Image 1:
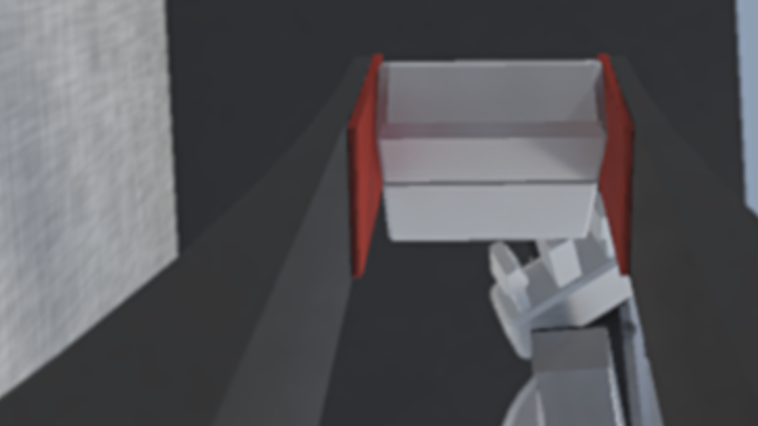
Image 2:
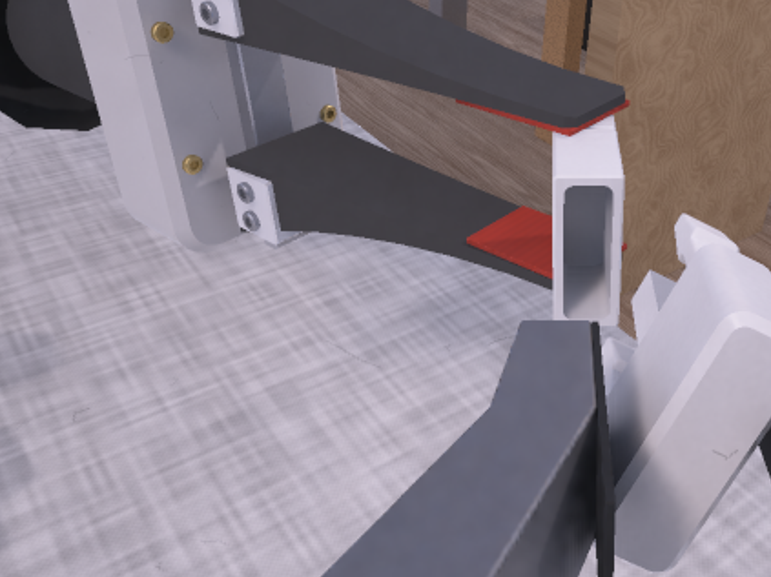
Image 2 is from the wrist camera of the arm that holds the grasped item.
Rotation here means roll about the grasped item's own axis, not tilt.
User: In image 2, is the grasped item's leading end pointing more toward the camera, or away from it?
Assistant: away

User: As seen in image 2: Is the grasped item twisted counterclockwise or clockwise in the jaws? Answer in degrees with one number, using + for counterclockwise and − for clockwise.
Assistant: -28

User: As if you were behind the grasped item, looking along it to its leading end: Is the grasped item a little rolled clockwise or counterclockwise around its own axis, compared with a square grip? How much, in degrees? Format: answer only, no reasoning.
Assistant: clockwise, 28°

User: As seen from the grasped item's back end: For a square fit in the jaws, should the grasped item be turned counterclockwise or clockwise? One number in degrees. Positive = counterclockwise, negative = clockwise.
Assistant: 28

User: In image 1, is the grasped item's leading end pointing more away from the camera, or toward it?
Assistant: toward
